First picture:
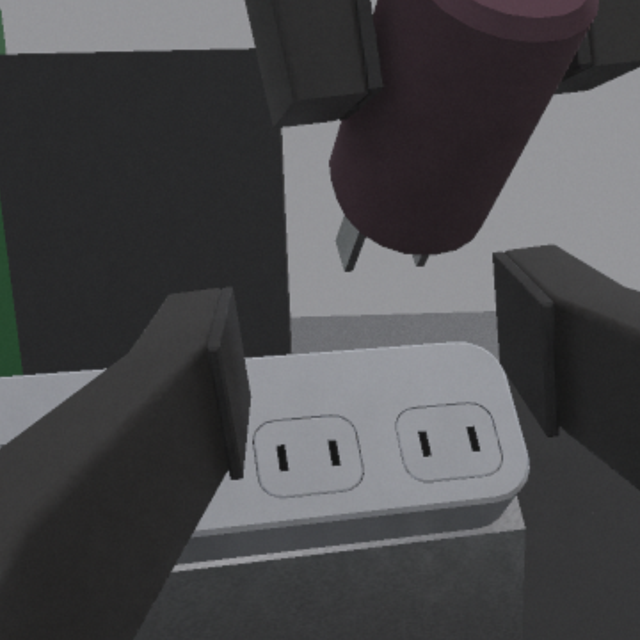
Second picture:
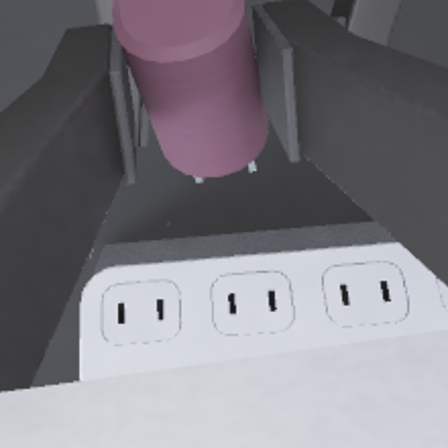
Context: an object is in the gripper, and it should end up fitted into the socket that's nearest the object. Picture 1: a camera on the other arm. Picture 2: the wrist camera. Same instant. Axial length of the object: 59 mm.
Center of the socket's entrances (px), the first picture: (308, 455)
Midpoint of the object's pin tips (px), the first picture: (379, 255)
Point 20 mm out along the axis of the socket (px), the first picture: (317, 418)
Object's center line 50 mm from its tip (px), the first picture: (480, 10)
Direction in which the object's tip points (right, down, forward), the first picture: [-0.23, 0.48, 0.85]
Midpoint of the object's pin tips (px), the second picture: (224, 166)
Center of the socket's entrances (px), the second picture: (252, 302)
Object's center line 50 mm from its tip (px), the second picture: (184, 29)
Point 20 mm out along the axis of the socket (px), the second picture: (250, 276)
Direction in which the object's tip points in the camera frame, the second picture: [0.19, 0.55, 0.81]
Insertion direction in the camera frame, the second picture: [0.10, 0.56, 0.82]
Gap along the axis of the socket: 82 mm
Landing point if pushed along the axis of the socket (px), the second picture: (239, 299)
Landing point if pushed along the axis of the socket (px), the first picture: (324, 458)
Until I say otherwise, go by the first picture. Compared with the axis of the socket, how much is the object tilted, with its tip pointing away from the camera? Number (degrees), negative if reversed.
-2
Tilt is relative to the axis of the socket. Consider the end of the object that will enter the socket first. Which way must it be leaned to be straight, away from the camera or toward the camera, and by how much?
Away from the camera, 2°
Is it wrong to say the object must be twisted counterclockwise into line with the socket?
Yes
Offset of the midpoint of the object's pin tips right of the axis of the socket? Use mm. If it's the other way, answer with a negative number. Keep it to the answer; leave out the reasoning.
+4
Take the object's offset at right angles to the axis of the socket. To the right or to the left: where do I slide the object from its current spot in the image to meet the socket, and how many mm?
To the left, 4 mm
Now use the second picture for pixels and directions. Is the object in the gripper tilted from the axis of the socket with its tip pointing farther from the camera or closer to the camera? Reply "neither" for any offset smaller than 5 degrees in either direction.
neither
